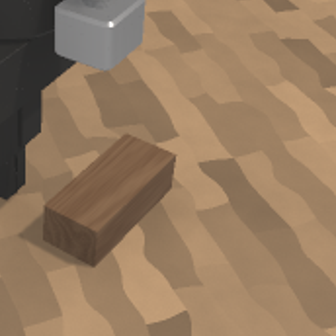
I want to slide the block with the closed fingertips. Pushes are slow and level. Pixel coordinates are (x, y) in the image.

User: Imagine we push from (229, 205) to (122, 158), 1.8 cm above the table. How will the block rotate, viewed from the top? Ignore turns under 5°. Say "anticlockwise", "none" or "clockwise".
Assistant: anticlockwise
